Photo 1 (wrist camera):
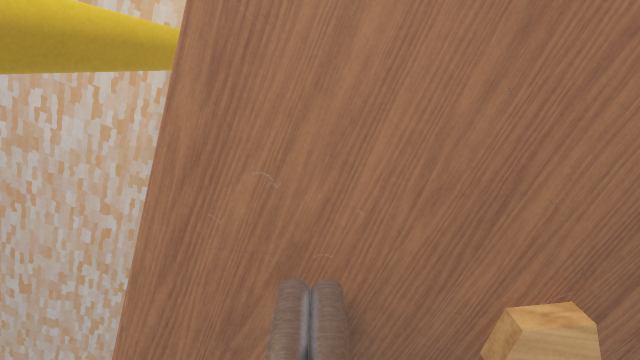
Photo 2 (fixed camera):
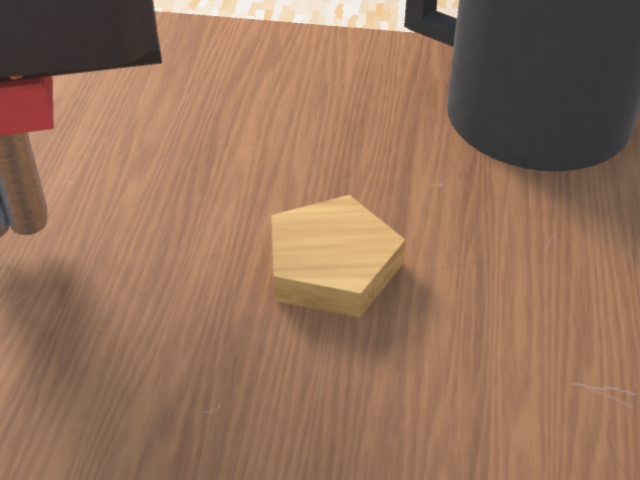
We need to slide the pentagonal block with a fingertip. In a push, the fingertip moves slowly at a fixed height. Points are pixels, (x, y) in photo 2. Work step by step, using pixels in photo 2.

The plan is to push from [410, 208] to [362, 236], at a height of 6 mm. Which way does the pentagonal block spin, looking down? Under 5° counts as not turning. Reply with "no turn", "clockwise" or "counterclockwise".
Center of mass: [331, 254]
The line of the push goes through the center of mass.
That leaves almost no lever to turn it.
Answer: no turn
